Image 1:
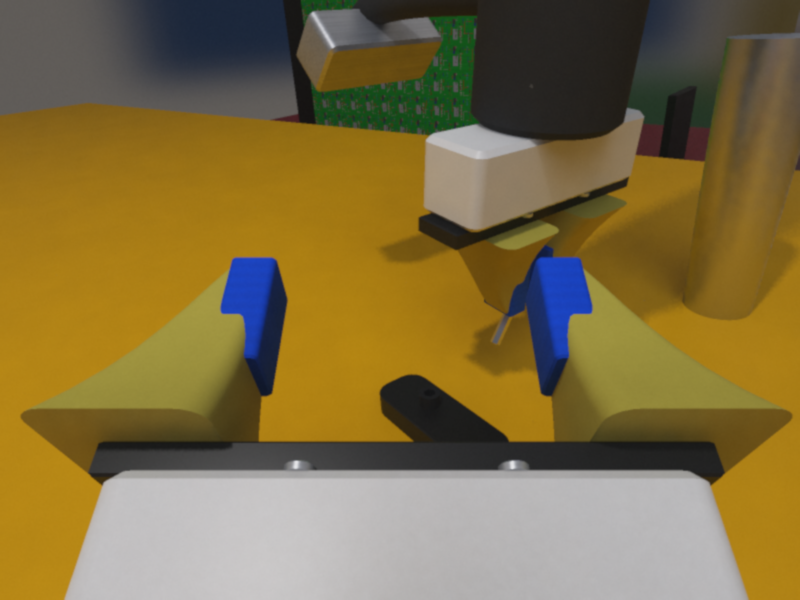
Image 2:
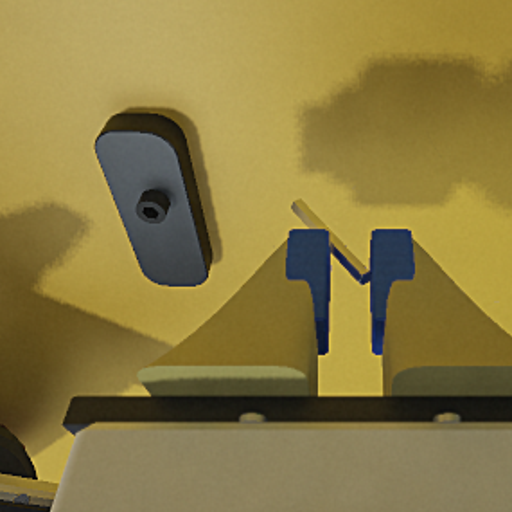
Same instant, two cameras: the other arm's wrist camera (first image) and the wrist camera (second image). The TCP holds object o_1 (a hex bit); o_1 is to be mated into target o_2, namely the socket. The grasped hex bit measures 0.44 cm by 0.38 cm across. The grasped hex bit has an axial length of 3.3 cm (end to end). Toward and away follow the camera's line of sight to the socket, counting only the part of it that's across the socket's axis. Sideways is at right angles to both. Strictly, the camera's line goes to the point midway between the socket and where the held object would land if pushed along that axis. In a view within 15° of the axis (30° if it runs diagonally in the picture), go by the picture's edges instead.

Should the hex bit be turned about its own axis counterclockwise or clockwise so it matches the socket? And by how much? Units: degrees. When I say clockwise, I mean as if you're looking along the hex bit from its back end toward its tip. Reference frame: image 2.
Can't tell exactly from this view: somewhere between 10.0° clockwise and 22.0° counterclockwise. A closer look or another angle would help.
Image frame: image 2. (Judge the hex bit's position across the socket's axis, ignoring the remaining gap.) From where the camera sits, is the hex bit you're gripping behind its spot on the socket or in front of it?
In front
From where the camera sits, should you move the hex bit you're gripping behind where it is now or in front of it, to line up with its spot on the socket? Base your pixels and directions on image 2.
Behind
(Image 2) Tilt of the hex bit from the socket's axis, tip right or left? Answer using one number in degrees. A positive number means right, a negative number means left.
-31.8
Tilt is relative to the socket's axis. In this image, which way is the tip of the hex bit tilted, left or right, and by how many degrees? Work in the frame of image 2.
Left, 31.8 degrees
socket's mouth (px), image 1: (429, 392)
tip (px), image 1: (494, 343)
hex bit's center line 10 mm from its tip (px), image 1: (504, 322)
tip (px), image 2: (296, 204)
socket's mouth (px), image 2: (150, 212)
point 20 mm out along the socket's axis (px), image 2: (129, 263)
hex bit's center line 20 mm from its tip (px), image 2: (336, 247)
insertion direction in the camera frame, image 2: [0.00, -0.72, 0.69]
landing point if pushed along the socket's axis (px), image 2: (297, 198)
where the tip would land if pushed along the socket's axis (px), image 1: (494, 348)
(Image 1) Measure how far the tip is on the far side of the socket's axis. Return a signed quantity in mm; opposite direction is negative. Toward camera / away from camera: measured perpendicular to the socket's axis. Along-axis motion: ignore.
32.7
